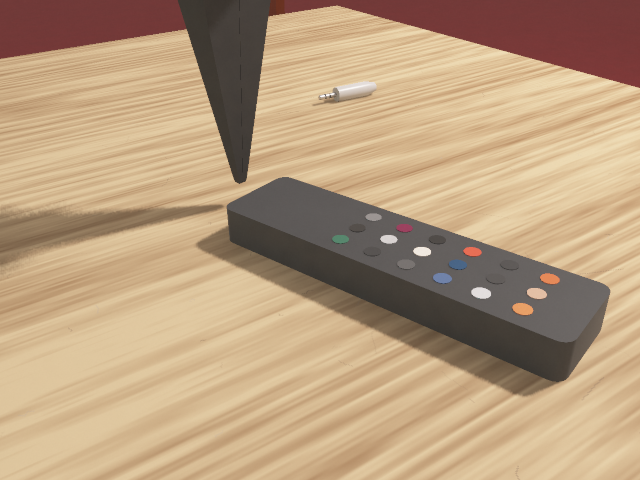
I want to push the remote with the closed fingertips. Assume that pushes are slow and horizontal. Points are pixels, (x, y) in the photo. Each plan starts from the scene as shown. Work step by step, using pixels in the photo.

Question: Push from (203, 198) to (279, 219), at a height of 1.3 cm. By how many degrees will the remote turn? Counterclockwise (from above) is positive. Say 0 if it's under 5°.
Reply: Center of mass: (396, 260)
The line of the push goes through the center of mass.
That leaves almost no lever to turn it.
Answer: 0

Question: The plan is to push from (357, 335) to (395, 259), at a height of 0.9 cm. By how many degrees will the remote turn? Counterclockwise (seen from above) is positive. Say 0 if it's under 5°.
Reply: Center of mass: (396, 260)
The line of the push goes through the center of mass.
That leaves almost no lever to turn it.
Answer: 0

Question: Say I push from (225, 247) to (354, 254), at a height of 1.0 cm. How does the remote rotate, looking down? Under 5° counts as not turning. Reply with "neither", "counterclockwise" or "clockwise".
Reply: Center of mass: (396, 260)
Looking along the push, its line passes 0.1 cm left of the center of mass.
The fingertip meets that side 58° from head-on, so it slides along it, and the force ends up left of the center of mass.
That turns it clockwise.
Answer: clockwise

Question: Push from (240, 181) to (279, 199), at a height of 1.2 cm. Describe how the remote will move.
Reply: Center of mass: (396, 260)
The line of the push goes through the center of mass.
That leaves almost no lever to turn it.
Answer: It slides along with almost no turn.

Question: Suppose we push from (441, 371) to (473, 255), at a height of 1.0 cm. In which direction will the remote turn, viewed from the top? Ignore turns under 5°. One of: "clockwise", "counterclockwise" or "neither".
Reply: Center of mass: (396, 260)
Looking along the push, its line passes 3.0 cm right of the center of mass.
Pushing on the right turns it counterclockwise.
Answer: counterclockwise
